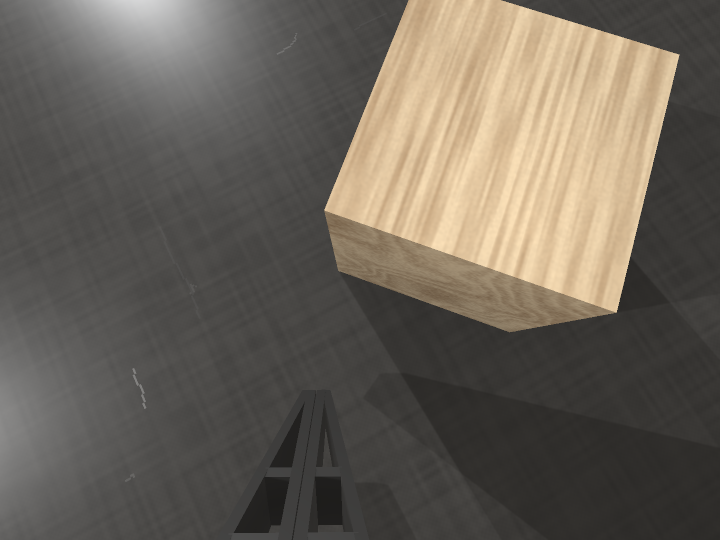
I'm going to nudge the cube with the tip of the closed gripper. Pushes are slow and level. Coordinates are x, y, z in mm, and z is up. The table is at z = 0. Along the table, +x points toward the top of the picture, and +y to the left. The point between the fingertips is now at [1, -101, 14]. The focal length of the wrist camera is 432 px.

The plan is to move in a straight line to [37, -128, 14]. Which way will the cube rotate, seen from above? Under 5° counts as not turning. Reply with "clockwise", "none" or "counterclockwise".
none

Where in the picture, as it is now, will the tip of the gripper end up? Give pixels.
[426, 251]

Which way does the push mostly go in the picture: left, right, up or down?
up

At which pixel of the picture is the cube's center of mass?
[472, 185]
